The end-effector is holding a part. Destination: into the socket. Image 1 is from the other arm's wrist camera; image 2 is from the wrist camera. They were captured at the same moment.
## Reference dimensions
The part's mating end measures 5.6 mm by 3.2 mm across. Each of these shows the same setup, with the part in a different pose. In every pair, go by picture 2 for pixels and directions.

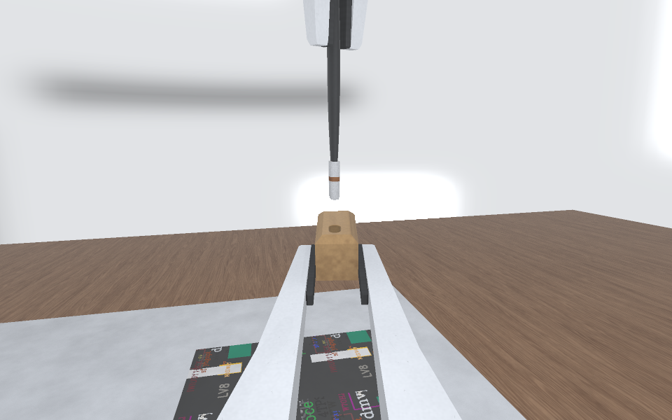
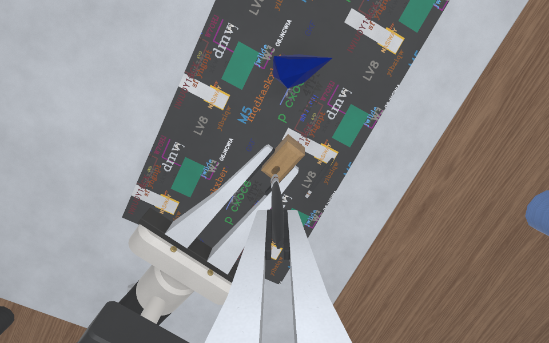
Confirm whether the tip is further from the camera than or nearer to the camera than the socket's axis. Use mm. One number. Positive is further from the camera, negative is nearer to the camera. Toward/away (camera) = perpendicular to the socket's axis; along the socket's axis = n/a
-0.1
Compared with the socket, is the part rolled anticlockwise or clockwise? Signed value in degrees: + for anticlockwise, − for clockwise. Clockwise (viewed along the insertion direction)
11
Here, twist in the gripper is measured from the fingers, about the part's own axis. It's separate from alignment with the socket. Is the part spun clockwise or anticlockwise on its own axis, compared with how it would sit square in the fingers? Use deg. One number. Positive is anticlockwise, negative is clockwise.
-28
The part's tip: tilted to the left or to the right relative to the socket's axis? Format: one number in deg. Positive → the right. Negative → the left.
-5
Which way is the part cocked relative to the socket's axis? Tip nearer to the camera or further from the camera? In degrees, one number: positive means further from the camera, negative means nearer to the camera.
8
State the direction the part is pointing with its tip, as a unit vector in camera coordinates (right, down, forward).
[-0.03, -0.30, 0.95]

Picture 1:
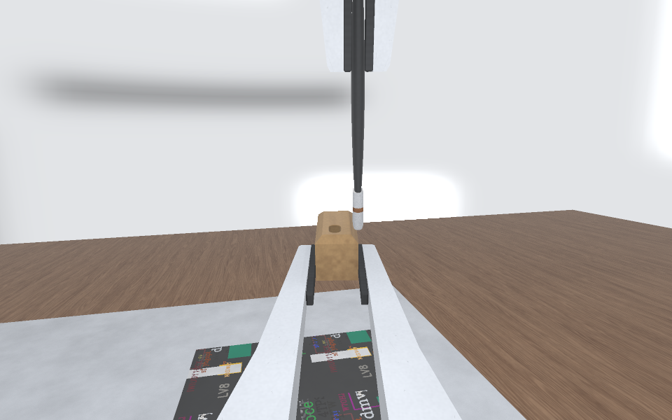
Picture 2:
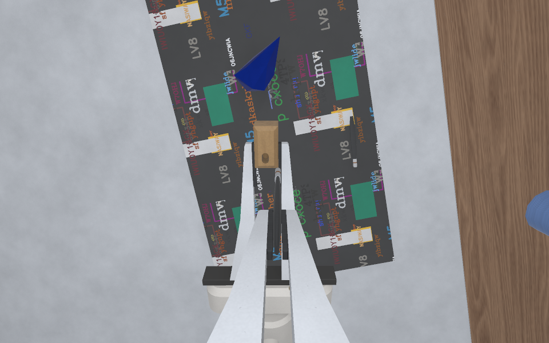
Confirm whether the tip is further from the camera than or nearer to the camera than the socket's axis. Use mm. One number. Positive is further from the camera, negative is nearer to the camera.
6.5
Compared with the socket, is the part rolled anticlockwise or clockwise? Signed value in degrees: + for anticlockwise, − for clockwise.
0
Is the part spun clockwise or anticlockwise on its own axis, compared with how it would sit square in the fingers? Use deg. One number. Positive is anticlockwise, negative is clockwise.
0
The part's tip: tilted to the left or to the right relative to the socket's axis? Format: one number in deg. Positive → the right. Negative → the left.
1
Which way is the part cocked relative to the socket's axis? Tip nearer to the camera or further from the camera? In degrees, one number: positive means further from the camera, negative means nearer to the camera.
0
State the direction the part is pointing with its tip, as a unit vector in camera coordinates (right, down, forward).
[0.02, -0.39, 0.92]
